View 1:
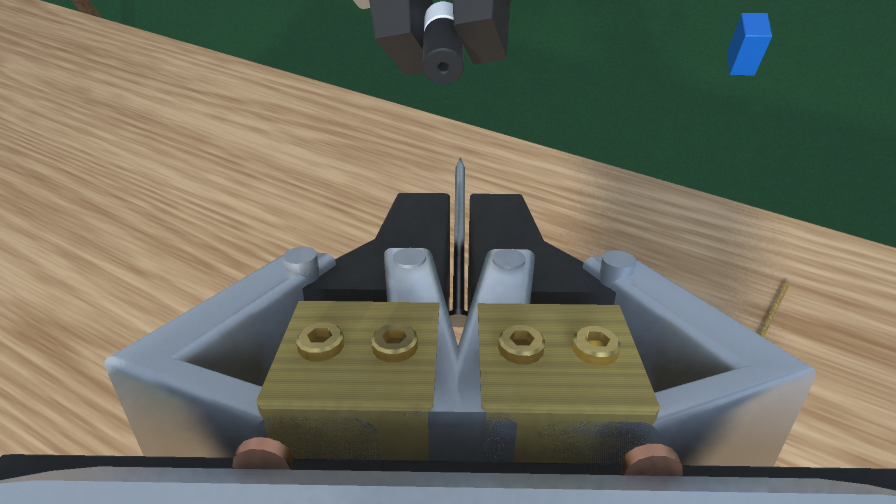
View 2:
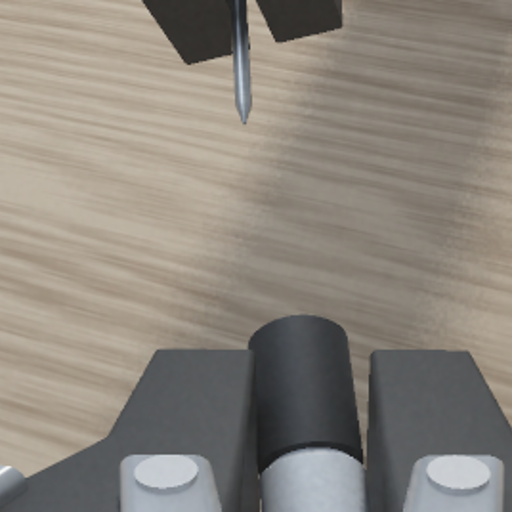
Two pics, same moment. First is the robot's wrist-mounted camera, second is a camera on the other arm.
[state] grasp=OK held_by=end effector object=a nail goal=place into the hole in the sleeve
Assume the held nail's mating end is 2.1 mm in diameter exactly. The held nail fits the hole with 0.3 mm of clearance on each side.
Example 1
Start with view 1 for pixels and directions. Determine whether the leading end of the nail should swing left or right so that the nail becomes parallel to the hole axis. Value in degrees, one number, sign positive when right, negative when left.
-2
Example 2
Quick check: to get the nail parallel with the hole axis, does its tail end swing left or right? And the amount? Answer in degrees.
right, 2°
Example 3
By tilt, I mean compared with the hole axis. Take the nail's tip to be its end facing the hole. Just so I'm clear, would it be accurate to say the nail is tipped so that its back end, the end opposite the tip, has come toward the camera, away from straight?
No
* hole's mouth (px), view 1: [443, 67]
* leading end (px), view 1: [460, 158]
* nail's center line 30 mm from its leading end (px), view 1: [458, 273]
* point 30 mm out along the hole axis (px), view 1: [443, 148]
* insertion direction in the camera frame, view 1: [-0.01, -0.78, 0.62]
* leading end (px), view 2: [244, 124]
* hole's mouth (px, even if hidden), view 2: [297, 341]
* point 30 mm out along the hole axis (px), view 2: [273, 124]
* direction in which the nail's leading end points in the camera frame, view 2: [0.07, 0.89, -0.45]
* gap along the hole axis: 32 mm
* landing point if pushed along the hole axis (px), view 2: [265, 353]
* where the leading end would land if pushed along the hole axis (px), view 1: [458, 71]
